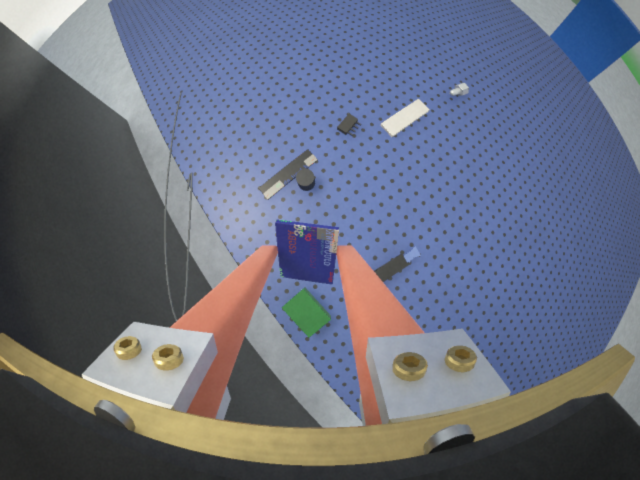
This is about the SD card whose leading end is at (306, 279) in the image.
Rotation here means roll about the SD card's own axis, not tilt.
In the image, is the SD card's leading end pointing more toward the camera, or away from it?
Away
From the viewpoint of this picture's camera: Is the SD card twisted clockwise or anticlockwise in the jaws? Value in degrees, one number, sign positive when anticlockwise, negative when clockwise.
-9
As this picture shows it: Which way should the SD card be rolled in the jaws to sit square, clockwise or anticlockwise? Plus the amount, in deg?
Anticlockwise, 9°
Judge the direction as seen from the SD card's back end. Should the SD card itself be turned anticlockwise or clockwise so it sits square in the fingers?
Anticlockwise
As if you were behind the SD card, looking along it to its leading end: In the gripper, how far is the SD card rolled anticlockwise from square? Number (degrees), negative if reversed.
-9
